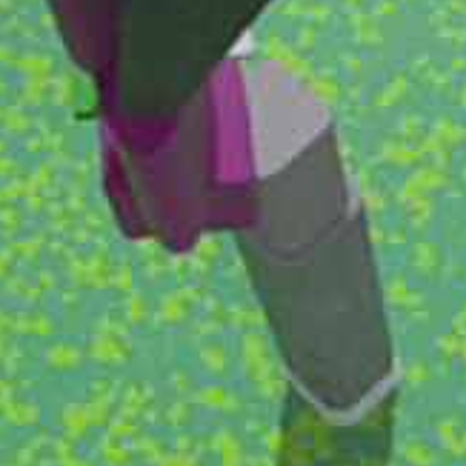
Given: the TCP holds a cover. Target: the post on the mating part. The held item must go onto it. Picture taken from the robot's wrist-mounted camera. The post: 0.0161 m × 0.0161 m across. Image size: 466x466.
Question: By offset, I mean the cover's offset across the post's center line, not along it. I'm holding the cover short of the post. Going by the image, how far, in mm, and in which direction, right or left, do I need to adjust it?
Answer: 14.3 mm, right
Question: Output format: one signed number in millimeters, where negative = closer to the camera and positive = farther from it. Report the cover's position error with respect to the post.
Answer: -5.4
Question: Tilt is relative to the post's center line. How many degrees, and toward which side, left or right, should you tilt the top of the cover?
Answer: 3 degrees, left
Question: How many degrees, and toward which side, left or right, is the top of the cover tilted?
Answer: 3 degrees, right
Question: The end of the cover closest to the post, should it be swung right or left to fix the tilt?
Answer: It should be swung right.
